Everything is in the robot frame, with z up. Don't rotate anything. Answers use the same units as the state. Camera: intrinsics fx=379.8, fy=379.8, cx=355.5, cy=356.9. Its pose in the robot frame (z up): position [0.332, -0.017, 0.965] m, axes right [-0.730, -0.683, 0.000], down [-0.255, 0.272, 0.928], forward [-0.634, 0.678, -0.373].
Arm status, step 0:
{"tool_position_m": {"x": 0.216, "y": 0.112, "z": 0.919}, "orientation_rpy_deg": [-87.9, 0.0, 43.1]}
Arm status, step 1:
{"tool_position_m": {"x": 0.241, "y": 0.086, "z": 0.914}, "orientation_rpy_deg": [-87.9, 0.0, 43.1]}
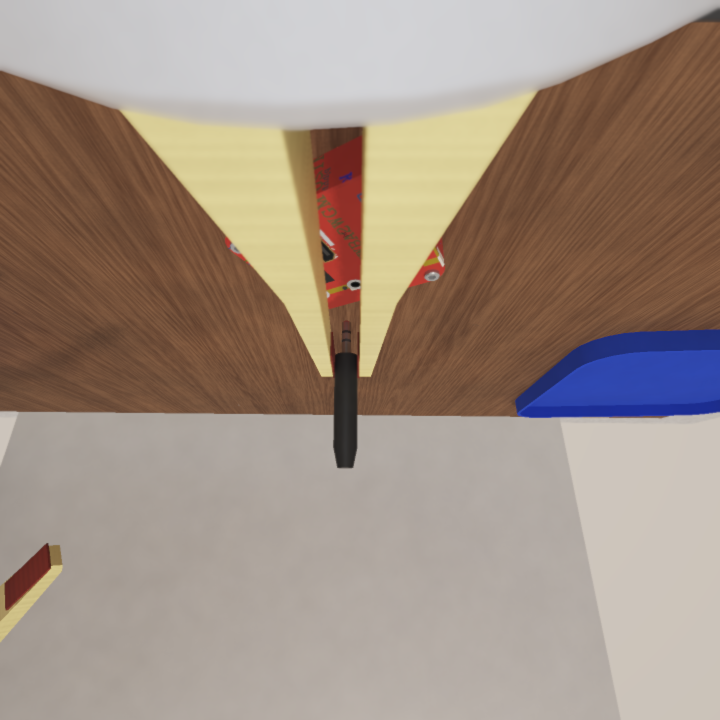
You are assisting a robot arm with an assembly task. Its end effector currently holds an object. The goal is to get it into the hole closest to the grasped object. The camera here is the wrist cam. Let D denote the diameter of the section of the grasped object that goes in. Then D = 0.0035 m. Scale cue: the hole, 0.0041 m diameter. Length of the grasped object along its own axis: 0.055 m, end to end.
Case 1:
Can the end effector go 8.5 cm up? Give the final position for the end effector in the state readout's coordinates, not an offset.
{"x": 0.241, "y": 0.086, "z": 0.999}

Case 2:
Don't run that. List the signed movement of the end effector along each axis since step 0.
{"x": 0.025, "y": -0.026, "z": -0.005}

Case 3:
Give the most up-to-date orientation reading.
[-87.9, 0.0, 43.1]
